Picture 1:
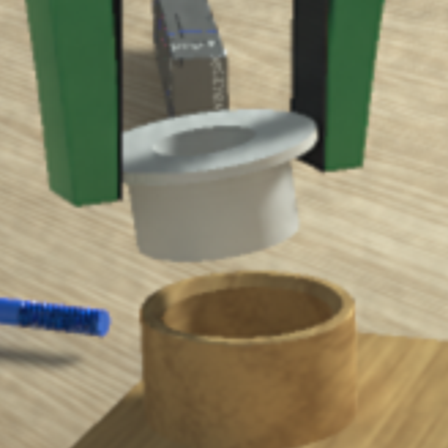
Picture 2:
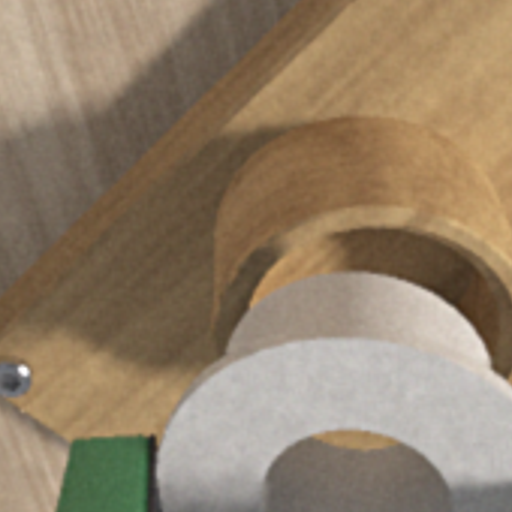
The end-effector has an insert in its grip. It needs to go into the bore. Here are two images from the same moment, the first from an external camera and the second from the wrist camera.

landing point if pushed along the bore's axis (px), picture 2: (346, 309)
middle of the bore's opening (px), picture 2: (373, 341)
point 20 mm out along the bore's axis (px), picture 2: (392, 467)
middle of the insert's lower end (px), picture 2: (356, 383)
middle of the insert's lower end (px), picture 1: (218, 234)
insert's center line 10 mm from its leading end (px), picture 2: (356, 447)

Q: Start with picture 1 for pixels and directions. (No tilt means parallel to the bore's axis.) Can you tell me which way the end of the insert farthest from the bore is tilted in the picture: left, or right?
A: Left

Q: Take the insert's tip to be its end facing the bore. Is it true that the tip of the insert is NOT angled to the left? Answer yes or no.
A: yes
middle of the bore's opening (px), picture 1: (247, 304)
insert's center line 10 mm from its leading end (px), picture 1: (210, 182)
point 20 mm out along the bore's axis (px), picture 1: (243, 199)

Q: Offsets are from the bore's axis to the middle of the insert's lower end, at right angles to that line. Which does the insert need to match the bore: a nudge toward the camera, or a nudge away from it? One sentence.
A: It needs a nudge toward the camera.

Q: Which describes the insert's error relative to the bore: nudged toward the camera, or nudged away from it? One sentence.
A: It's nudged away from the camera.
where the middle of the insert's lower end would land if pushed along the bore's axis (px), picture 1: (220, 299)
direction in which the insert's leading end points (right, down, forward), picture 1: [0.13, 0.95, 0.27]

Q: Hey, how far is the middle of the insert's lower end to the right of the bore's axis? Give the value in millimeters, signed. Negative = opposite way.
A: -5

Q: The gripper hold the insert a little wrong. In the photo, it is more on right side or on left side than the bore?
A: Left side
